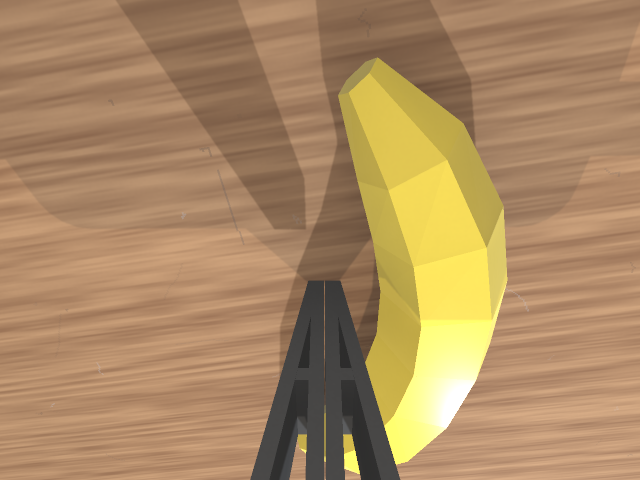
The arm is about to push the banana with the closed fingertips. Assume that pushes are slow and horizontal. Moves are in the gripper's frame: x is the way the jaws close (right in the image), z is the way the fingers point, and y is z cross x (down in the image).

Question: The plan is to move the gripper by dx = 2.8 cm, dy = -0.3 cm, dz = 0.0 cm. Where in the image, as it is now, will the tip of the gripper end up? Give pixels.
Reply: (446, 291)

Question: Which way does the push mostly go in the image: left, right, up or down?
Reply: right

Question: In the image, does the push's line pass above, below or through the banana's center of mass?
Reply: Above it

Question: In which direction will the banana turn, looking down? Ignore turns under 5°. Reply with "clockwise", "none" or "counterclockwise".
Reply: clockwise
